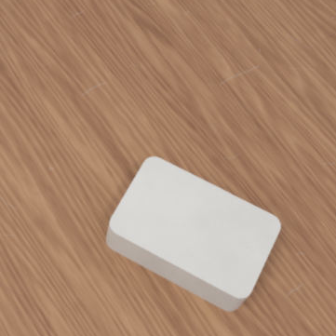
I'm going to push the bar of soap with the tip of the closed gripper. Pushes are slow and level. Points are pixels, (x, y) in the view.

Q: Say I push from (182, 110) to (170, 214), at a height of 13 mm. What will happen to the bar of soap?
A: It slides, and turns counterclockwise by about 25° (seen from above).
